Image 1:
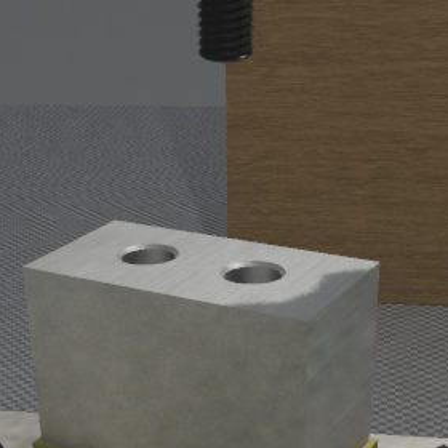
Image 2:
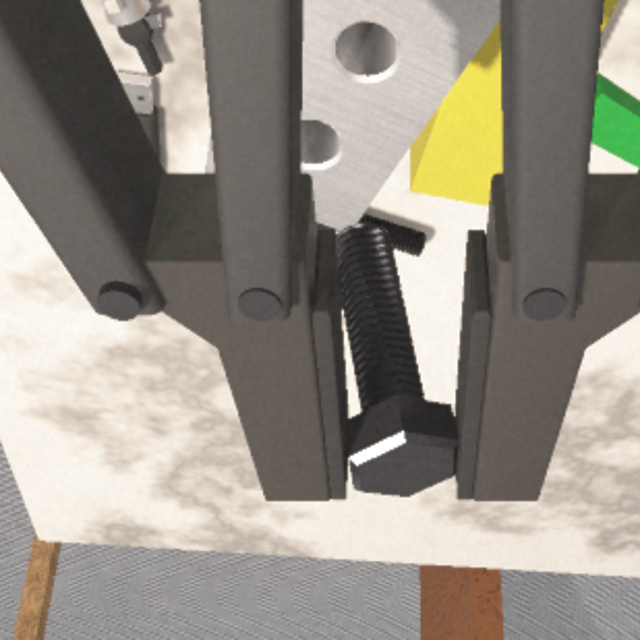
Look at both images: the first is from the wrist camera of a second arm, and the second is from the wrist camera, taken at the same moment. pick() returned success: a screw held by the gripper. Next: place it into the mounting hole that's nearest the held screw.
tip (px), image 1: x=225, y=53
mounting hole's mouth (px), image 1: x=252, y=272
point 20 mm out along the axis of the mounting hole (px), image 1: x=252, y=170
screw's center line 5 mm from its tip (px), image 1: x=225, y=25
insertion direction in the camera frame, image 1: [0.03, 0.88, 0.48]
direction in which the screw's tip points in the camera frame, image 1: [0.04, 0.78, 0.62]
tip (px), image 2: x=361, y=242
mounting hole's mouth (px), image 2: x=366, y=52
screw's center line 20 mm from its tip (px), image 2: x=380, y=338
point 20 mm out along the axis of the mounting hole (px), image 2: x=364, y=130
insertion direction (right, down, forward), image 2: [0.00, -0.87, 0.50]
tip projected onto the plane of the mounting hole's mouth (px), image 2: x=365, y=75
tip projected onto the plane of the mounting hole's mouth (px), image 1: x=228, y=272

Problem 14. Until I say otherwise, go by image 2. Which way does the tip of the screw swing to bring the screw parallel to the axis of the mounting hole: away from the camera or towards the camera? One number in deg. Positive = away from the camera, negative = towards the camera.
-1

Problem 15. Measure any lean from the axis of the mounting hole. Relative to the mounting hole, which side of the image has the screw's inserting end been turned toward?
Left

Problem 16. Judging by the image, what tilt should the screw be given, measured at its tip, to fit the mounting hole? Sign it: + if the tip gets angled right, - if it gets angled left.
10°

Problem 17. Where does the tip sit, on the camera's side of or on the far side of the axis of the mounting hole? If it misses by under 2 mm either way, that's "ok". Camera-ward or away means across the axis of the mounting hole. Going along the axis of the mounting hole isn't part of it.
far side

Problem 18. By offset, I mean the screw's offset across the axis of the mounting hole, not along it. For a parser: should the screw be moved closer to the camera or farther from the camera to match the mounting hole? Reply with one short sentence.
It should be moved closer to the camera.

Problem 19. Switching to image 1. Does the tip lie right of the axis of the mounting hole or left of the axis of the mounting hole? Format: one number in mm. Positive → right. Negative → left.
-4.8

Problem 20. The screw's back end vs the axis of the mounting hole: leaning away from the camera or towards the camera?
towards
